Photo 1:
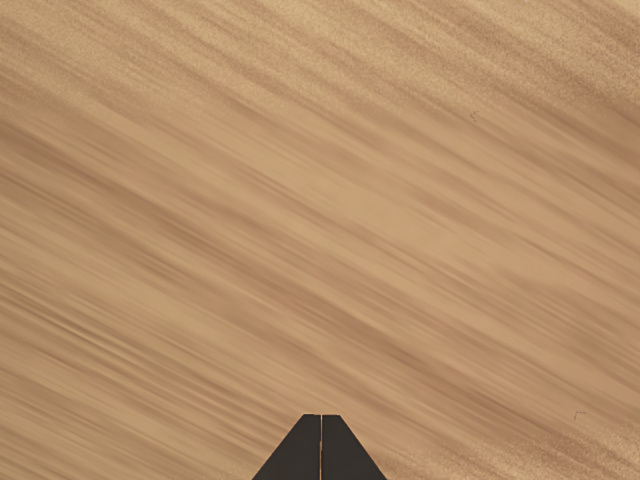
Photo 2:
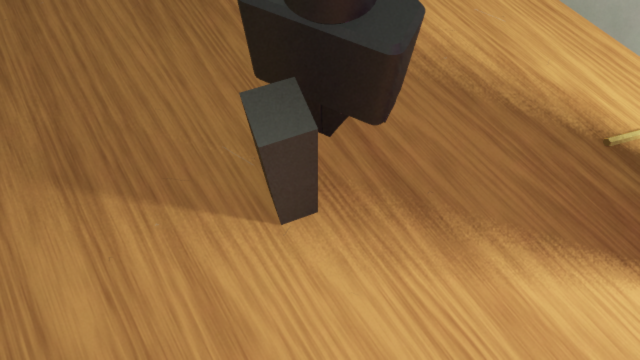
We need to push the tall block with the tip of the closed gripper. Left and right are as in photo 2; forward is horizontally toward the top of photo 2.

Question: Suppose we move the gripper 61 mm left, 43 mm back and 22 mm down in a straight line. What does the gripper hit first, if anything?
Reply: The tall block
